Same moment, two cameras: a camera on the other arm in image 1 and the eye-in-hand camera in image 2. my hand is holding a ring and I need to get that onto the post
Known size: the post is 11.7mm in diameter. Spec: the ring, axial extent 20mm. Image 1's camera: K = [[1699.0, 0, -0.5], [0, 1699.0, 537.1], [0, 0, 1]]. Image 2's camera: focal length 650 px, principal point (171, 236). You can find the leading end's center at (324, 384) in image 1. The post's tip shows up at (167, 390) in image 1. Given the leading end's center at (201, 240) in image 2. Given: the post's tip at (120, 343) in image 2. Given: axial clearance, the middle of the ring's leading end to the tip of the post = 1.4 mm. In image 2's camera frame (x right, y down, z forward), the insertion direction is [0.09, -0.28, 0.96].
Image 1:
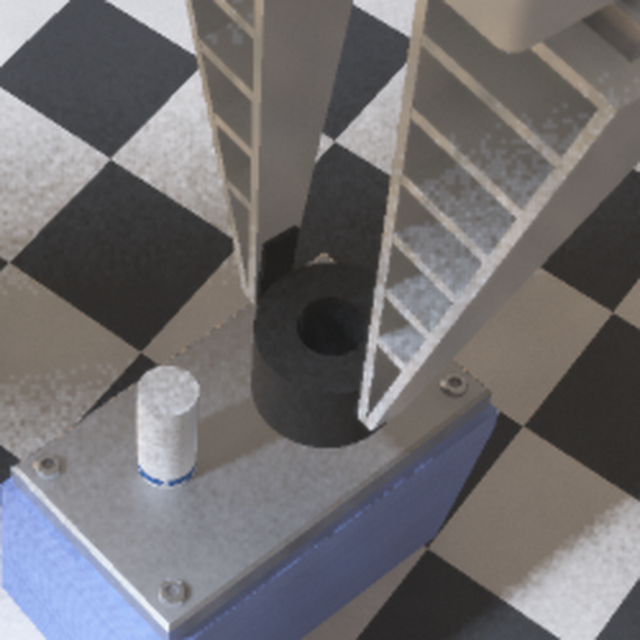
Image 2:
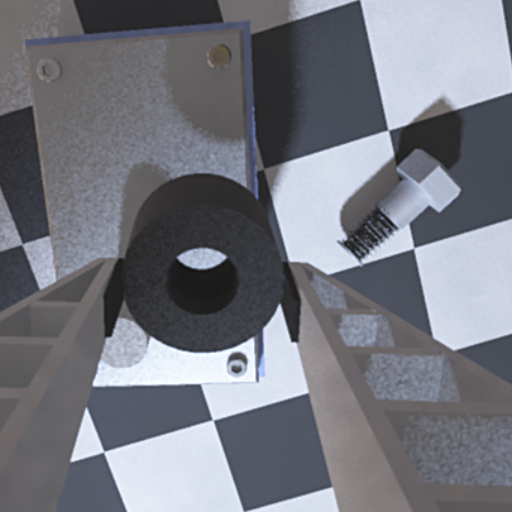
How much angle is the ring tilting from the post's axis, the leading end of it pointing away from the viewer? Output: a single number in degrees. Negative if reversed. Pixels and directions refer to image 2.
-3.2
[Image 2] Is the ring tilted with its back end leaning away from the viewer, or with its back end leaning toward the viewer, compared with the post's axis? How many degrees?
away, 3.2 degrees
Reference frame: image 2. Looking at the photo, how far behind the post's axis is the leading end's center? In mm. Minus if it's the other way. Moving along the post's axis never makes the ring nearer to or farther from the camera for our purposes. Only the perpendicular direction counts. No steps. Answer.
-27.6
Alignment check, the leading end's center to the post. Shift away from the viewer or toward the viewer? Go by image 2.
away
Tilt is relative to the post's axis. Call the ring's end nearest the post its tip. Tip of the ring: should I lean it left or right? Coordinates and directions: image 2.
Right.
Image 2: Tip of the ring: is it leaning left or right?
Left.
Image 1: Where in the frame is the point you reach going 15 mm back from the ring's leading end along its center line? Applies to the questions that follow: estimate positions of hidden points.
(330, 341)
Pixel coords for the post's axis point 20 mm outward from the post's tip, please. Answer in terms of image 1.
(168, 325)
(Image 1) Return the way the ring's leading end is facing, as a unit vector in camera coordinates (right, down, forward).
[0.11, 0.44, 0.89]
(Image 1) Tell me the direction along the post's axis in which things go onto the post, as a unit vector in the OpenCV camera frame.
[0.08, 0.51, 0.85]
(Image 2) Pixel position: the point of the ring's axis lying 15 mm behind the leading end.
(202, 270)
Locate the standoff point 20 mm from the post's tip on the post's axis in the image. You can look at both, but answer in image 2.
(101, 391)
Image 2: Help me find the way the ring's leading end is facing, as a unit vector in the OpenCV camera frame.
[0.04, -0.35, 0.94]
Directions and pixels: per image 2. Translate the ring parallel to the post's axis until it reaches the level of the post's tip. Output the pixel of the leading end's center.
(201, 238)
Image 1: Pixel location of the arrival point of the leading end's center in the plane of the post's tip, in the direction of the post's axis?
(324, 389)
